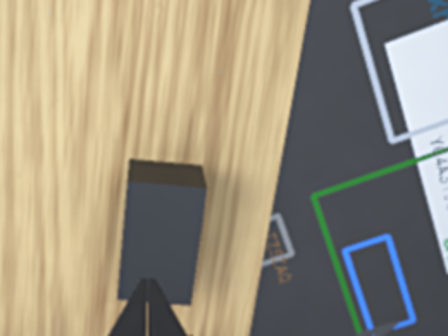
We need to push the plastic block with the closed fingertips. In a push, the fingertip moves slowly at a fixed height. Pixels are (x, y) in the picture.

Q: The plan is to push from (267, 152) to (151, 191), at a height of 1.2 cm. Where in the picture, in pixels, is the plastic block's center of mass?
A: (159, 231)

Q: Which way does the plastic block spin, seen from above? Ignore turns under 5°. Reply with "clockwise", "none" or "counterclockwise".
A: counterclockwise
